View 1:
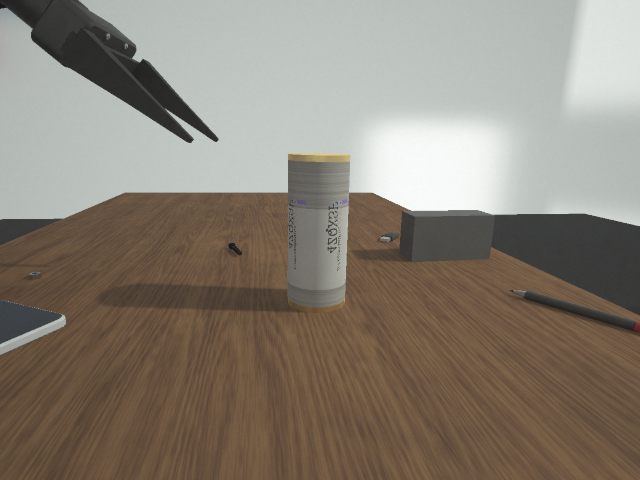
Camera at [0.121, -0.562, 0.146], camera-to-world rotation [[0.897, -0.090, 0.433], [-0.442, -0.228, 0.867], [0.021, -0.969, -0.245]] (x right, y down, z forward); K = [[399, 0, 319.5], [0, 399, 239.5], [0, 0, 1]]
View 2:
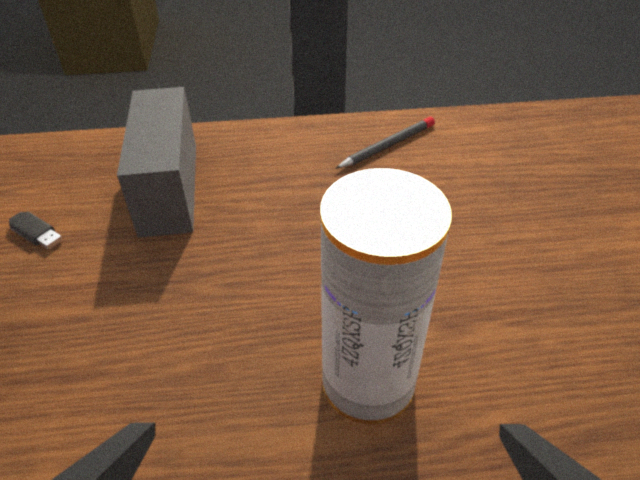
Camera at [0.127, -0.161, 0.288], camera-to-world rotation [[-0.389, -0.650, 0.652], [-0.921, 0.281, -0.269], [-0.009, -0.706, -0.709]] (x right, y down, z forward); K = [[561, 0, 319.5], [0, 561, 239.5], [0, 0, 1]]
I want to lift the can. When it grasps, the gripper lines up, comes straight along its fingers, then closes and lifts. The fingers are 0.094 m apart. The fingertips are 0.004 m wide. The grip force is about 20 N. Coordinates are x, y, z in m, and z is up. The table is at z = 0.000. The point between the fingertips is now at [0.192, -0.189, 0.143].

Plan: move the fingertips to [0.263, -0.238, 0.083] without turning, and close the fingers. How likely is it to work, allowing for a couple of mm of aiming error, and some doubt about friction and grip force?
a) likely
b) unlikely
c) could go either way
c

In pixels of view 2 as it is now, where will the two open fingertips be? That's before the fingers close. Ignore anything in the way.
[259, 316] and [466, 316]

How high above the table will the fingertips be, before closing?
0.083 m
